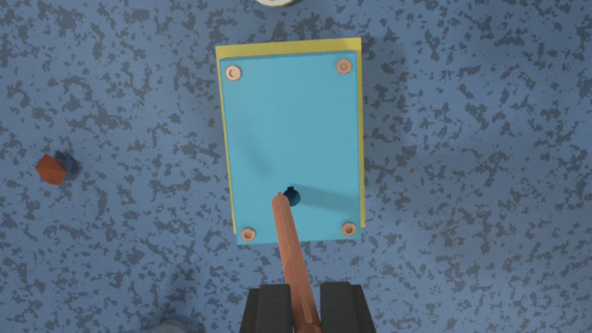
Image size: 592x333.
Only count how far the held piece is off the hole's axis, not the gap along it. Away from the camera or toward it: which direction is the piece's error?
Toward the camera.

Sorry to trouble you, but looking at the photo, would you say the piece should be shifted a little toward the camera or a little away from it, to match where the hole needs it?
away

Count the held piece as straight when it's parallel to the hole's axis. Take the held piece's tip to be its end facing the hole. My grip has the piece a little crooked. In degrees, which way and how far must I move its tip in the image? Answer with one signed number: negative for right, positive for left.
-7.4°

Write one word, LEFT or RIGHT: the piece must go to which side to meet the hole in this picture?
RIGHT

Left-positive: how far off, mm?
5 mm

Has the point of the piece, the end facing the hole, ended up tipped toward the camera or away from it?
Toward the camera
